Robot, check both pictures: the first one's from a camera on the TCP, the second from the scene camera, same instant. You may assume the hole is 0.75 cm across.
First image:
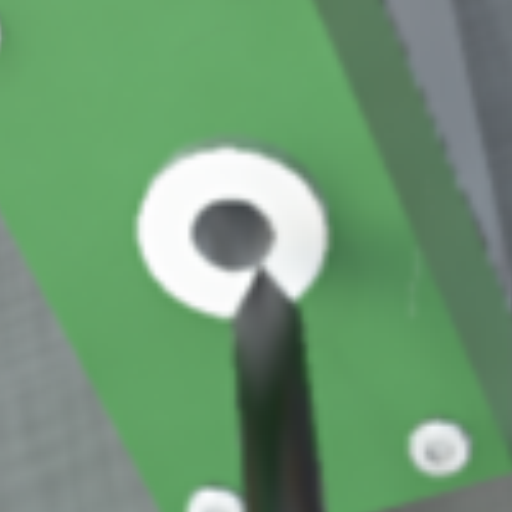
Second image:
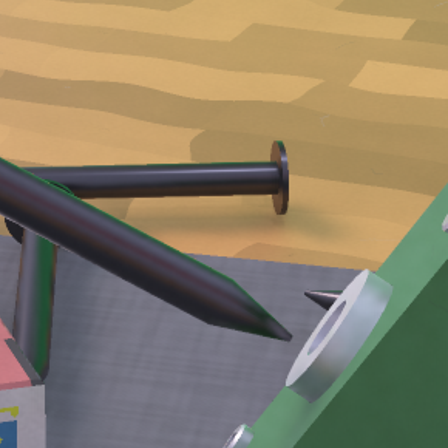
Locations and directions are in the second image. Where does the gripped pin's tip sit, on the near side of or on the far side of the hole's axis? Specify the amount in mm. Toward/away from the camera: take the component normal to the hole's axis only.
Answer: 0 mm

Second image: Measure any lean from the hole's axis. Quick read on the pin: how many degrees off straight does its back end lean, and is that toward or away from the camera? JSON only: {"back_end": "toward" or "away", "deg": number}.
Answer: {"back_end": "toward", "deg": 6}

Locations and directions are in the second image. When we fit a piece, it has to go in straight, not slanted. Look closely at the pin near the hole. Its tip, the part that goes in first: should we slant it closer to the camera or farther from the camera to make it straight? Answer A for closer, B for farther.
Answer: A
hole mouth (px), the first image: (232, 235)
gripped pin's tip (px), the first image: (261, 269)
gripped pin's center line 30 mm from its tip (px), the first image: (281, 470)
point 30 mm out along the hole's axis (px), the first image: (185, 428)
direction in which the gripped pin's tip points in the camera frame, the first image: [-0.07, -0.48, 0.88]
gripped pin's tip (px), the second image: (290, 338)
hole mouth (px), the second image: (326, 327)
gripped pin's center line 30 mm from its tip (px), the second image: (51, 213)
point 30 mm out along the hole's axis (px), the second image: (101, 176)
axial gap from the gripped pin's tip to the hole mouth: 3 mm
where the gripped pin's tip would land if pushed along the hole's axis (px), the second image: (310, 351)
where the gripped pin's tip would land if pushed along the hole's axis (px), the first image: (264, 254)

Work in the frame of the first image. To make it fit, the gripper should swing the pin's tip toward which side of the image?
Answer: Right

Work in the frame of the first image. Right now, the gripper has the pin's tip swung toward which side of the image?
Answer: Left

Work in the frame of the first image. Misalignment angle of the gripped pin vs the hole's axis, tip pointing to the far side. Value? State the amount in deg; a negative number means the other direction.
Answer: 2

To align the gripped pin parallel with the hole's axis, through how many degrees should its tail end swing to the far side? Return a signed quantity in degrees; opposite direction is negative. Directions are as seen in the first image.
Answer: 2
